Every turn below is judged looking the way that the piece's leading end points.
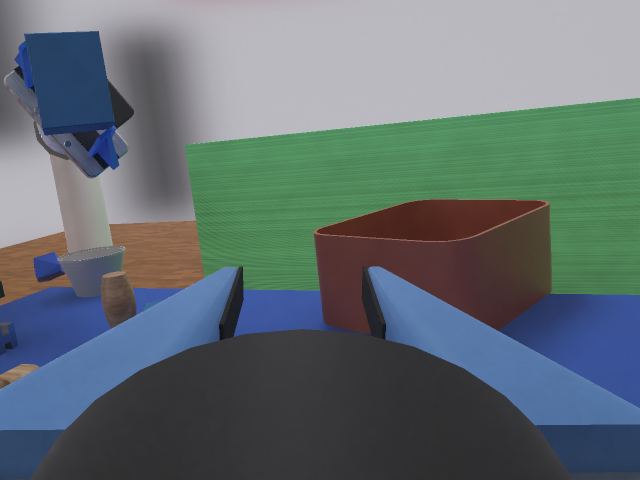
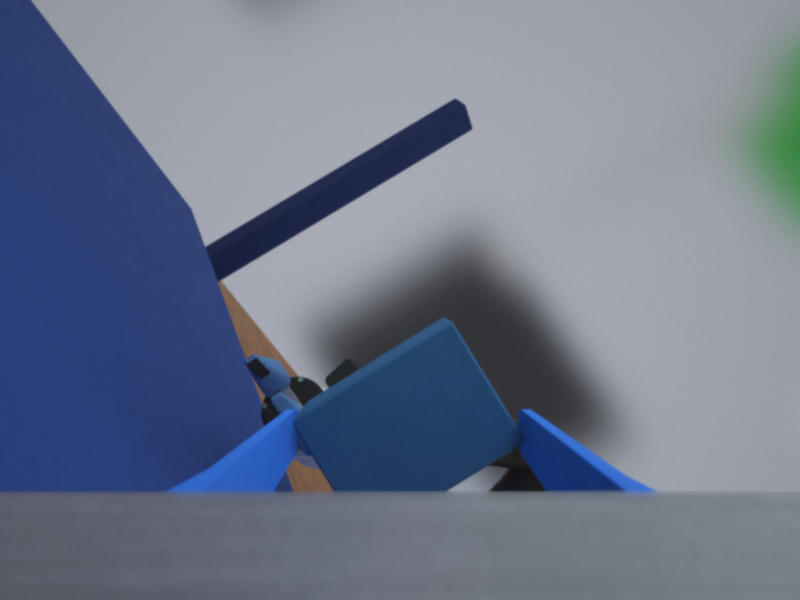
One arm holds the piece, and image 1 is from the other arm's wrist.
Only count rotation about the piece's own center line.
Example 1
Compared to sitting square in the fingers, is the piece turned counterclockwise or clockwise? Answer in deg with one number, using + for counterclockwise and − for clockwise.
32
